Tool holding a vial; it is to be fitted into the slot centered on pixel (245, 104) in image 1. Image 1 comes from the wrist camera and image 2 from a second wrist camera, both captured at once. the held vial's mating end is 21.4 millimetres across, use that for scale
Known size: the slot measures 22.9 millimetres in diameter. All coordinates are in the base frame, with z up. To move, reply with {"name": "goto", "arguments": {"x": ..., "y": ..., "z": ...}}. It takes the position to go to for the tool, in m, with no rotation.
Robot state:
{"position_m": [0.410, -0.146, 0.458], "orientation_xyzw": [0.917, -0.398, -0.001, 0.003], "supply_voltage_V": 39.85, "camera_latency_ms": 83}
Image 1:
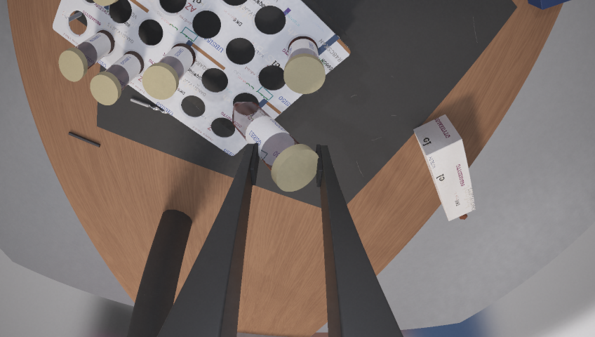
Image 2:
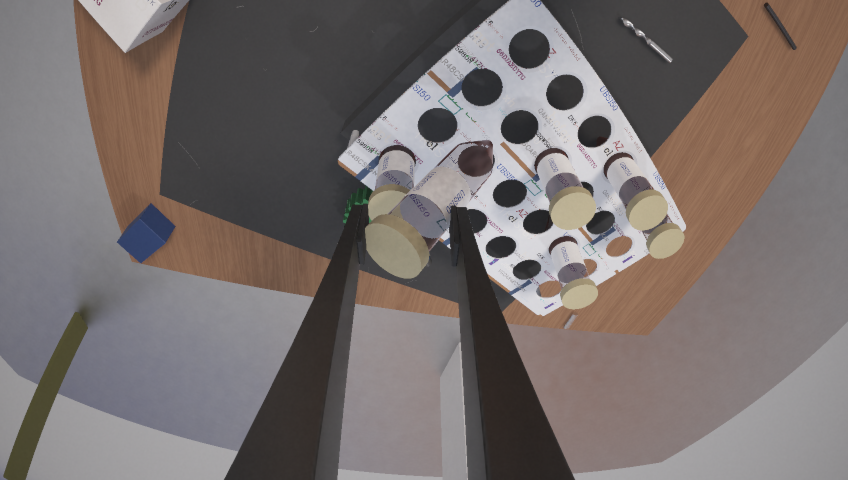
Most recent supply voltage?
39.85 V
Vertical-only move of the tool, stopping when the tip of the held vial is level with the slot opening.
{"name": "goto", "arguments": {"x": 0.410, "y": -0.146, "z": 0.426}}
